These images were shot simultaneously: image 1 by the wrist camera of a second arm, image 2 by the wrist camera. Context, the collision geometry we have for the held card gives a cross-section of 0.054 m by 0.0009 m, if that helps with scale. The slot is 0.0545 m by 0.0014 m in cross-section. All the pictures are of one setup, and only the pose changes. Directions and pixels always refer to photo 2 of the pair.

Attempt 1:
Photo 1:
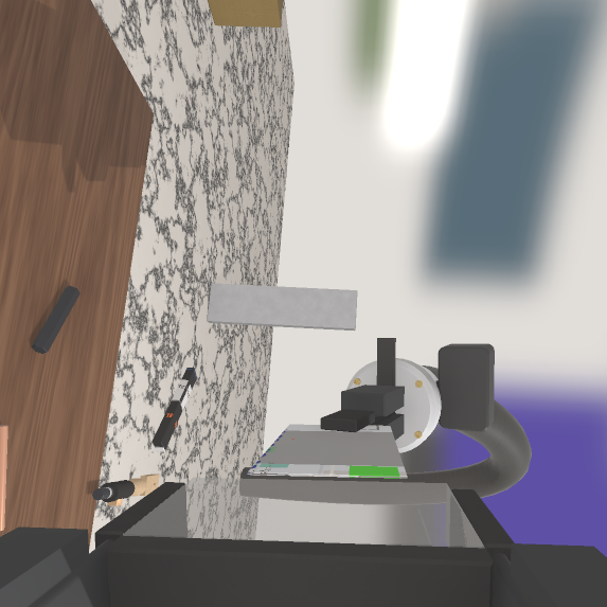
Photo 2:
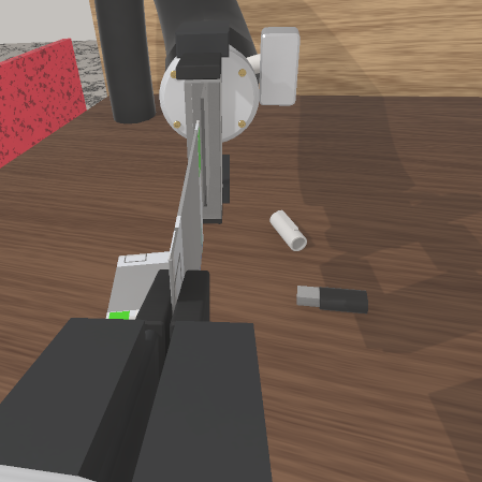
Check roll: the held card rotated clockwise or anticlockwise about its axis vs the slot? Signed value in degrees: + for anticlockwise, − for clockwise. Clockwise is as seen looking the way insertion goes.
0
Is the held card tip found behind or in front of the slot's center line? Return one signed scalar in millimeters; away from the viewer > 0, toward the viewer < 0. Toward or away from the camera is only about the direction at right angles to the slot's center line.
0.0
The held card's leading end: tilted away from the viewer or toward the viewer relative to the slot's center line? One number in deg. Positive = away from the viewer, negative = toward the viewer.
0
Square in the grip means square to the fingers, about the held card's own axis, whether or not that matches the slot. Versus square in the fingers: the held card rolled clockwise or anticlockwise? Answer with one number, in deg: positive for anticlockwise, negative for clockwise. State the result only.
0
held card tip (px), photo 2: [200, 183]
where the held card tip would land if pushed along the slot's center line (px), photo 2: [203, 155]

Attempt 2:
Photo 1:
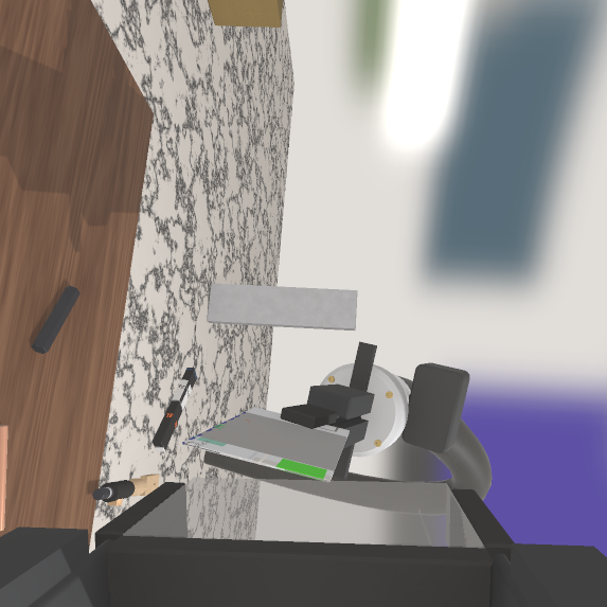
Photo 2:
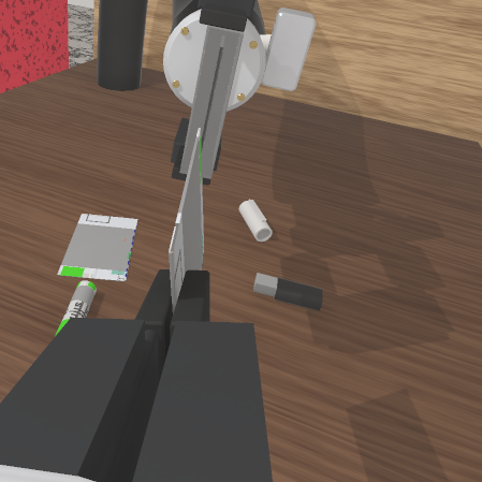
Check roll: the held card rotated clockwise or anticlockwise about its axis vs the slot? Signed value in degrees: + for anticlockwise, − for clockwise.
+13
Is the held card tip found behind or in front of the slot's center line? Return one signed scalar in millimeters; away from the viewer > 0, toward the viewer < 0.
+25.3
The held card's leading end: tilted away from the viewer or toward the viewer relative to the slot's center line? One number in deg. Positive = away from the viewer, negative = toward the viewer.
+3
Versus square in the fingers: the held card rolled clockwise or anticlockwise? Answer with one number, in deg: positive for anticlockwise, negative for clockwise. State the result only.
0
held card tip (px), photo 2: [201, 191]
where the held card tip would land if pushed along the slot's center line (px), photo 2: [205, 160]

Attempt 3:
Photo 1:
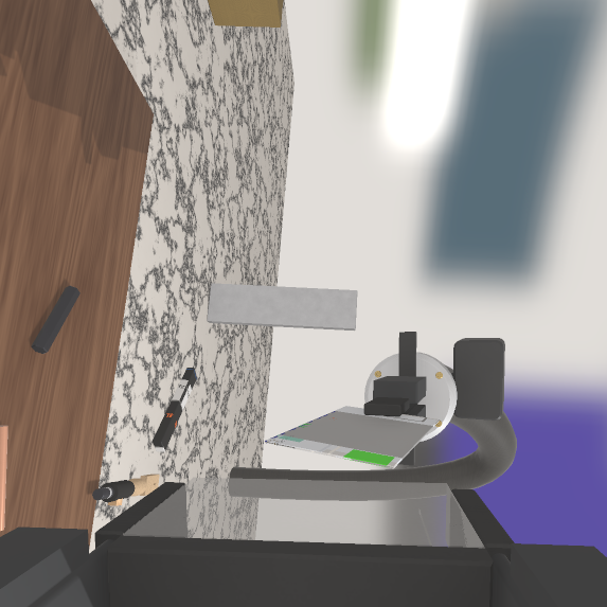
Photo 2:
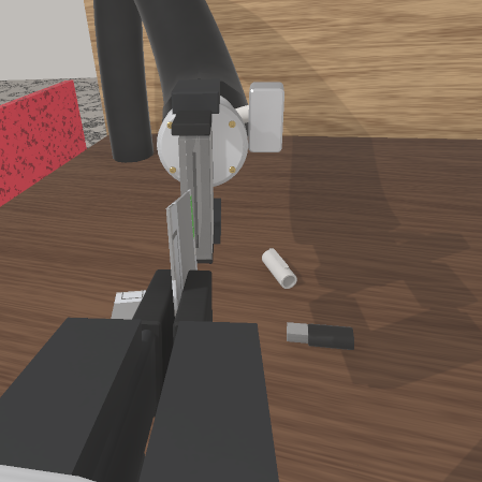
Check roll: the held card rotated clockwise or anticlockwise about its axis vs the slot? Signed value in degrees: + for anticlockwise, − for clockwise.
+4
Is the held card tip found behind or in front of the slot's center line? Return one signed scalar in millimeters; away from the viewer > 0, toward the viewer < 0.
+1.7
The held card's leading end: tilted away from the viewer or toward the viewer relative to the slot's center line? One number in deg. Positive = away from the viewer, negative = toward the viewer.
+21
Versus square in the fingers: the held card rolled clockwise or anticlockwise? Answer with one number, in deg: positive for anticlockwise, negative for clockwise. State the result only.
+4
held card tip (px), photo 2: [195, 253]
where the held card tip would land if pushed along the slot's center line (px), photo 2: [200, 206]

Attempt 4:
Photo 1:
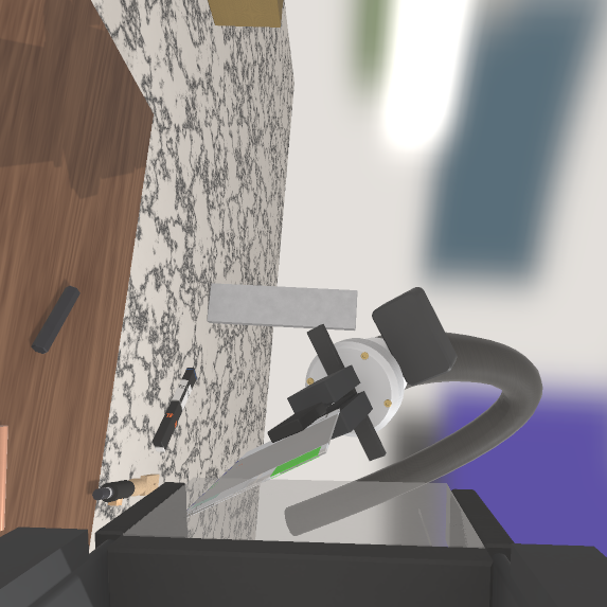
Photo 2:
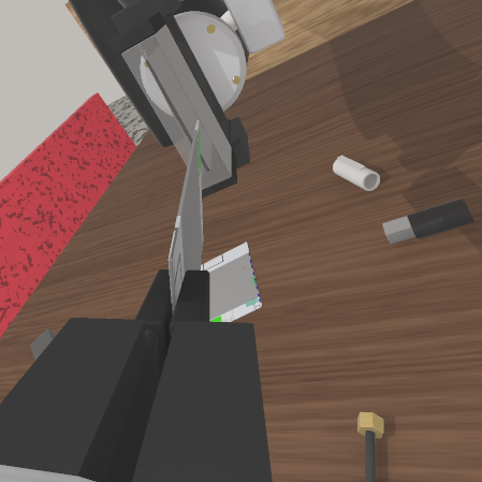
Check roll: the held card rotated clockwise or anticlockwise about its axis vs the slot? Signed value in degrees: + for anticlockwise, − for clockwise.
-26
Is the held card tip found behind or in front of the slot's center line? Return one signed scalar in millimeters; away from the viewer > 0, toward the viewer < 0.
+18.8
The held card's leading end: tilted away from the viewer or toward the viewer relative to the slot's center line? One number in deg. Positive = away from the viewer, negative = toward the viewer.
0
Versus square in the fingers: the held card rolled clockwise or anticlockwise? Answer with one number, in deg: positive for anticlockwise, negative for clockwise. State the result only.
0
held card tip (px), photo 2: [200, 183]
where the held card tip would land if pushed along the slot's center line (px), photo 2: [202, 165]
